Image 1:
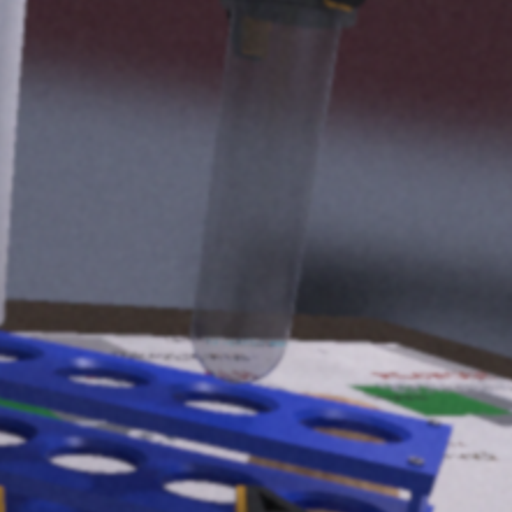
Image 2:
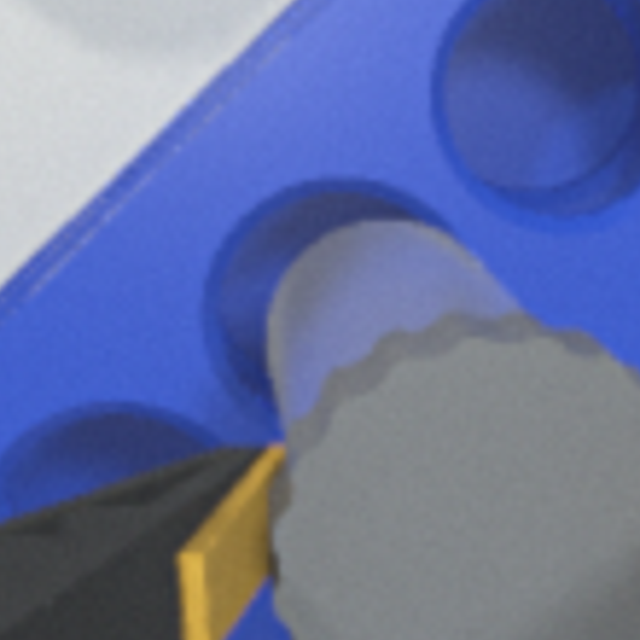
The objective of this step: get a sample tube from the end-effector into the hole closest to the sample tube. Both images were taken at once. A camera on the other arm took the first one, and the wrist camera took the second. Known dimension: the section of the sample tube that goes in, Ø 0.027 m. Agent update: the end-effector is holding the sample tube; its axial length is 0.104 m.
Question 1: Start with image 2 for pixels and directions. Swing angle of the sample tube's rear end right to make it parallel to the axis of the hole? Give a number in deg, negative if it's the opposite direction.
0.0
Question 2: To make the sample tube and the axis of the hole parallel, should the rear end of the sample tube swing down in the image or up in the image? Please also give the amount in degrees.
0.0°
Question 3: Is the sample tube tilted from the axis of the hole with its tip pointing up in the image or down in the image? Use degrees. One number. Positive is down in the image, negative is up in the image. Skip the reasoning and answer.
0.0
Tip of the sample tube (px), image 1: [232, 381]
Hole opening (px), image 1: [222, 397]
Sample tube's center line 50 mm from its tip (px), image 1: [260, 194]
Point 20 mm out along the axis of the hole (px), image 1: [232, 327]
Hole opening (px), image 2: [344, 316]
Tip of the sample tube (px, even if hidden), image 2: [378, 319]
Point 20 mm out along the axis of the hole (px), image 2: [358, 347]
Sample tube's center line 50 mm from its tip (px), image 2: [425, 409]
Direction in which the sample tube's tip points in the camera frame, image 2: [-0.25, -0.26, 0.93]
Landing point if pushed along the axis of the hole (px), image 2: [374, 312]
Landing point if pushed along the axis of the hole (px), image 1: [229, 400]
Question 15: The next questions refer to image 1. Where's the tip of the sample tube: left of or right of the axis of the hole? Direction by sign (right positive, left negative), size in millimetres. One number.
+2
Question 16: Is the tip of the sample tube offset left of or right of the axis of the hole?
Right
